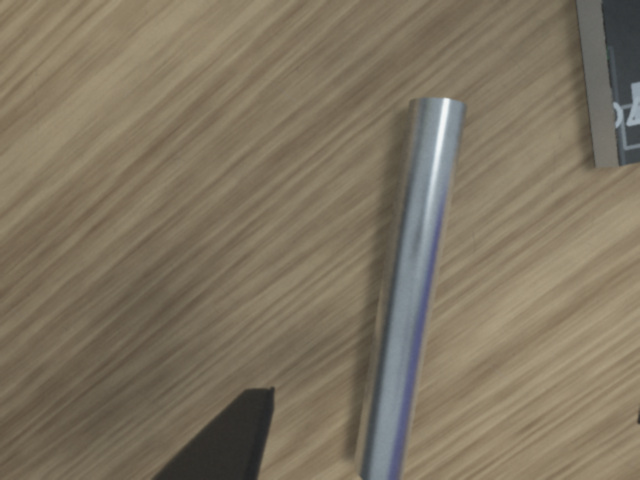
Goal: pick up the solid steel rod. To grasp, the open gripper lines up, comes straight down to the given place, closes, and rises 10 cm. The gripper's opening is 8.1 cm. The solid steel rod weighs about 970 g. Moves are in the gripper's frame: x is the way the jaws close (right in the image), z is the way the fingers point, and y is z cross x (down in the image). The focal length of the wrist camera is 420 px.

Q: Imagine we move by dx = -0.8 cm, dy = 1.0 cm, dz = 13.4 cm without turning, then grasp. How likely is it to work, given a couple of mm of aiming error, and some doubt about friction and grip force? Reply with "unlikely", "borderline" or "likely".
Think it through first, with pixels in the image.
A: Open fingertips: (290, 288) and (439, 293)
Their height above the table: 0.7 cm
Way in: clear.
The fingers overlap it by 2.1 cm from their tips.
Width at the pads: 2.8 cm
Once gripped, the pads press on it about 5° from head-on.
Weight: about 970 g
Center of mass: (406, 298), 0.2 cm horizontally from the middle of where it's gripped
The pads can hold that.
Answer: likely
